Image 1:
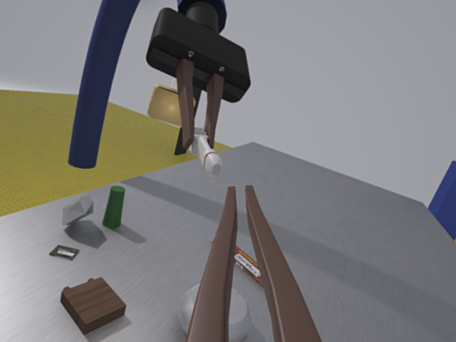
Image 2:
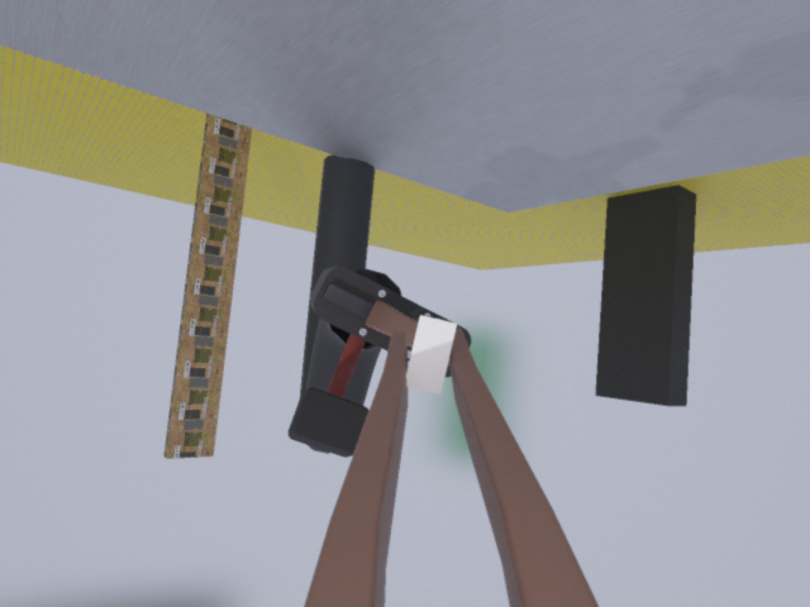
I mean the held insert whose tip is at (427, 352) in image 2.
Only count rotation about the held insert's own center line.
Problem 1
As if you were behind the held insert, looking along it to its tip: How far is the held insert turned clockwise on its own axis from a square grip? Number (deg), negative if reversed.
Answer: 17
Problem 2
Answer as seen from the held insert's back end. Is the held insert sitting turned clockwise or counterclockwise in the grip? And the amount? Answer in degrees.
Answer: 17° clockwise
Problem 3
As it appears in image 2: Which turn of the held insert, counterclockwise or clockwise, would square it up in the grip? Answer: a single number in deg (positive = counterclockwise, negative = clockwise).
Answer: 17
